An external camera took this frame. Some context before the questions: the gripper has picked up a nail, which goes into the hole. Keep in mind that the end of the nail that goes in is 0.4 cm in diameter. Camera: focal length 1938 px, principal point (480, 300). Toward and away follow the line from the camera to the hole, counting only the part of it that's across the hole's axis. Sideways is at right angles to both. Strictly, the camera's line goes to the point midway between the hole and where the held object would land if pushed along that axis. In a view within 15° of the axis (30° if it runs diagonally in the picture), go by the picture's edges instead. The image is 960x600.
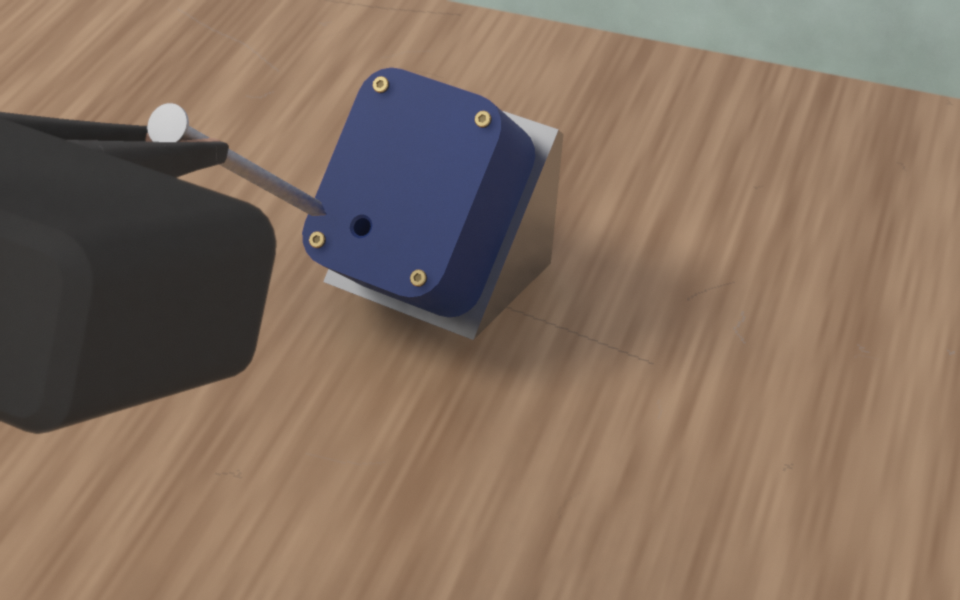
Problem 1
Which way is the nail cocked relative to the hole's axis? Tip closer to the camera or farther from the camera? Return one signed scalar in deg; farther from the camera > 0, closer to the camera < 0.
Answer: -1
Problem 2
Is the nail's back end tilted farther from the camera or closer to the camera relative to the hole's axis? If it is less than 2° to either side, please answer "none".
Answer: none
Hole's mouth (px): (361, 226)
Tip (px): (325, 213)
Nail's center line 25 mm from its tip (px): (279, 187)
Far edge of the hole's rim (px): (353, 222)
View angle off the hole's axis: 26°
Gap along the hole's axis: 20.2 mm
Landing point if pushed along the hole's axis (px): (358, 232)
